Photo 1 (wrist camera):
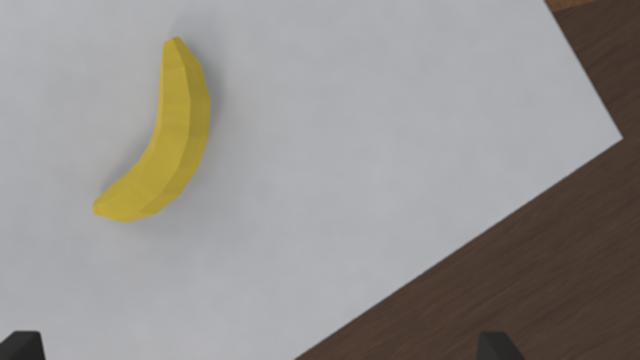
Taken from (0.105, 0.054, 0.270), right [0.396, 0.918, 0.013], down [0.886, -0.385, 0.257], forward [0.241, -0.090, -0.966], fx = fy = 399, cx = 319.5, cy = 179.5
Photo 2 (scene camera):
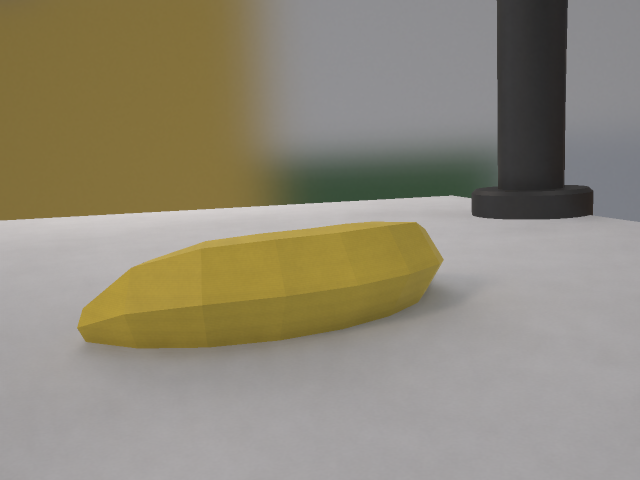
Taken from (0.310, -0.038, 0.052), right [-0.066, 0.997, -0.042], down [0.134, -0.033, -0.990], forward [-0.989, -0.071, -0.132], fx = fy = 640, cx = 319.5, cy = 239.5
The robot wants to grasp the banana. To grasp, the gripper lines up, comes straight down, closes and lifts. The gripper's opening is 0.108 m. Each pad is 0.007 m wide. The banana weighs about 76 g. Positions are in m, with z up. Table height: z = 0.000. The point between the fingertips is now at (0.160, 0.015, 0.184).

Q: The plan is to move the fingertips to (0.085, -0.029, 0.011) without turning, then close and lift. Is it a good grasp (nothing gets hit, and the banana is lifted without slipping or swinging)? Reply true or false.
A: true

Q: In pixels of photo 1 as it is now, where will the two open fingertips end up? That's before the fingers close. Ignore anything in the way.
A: (97, 97) and (268, 99)

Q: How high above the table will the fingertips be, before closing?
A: 0.011 m

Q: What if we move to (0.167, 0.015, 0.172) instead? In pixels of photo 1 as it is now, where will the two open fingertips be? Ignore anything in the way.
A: (86, 340) and (468, 340)
